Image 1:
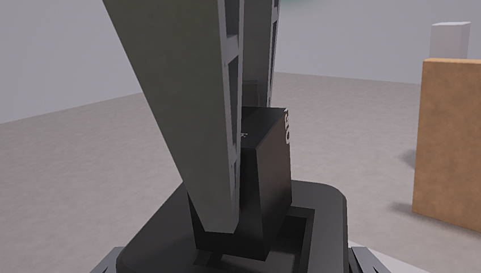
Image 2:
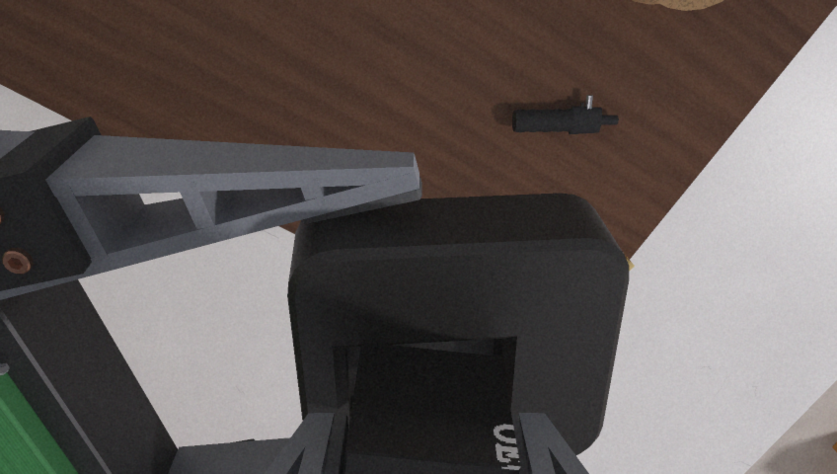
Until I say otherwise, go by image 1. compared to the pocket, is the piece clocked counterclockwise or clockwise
clockwise

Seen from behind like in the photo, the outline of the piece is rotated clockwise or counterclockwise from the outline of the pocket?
clockwise

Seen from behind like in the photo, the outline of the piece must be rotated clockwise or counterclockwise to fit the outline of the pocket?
counterclockwise

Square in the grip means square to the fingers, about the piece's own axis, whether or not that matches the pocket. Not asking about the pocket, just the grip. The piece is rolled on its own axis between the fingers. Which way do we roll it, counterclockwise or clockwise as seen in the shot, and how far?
Counterclockwise, 7°

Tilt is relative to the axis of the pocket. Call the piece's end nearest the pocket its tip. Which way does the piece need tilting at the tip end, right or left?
Left

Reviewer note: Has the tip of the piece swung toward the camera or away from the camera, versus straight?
The tip has swung 4° away from the camera.

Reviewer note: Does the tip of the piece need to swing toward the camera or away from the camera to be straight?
The tip needs to swing 4° toward the camera.

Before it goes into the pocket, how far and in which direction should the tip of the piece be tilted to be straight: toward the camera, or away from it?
4° toward the camera

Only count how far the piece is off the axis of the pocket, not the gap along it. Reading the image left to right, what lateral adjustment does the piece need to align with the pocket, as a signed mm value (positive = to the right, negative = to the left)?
+3.1 mm

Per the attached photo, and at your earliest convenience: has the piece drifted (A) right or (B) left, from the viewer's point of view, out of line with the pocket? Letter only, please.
B
